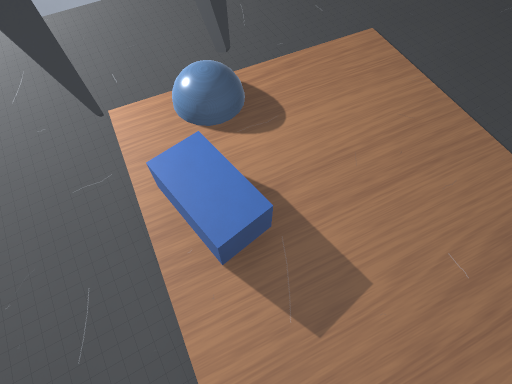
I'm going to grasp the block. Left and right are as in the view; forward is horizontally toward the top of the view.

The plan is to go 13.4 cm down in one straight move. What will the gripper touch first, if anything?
The table
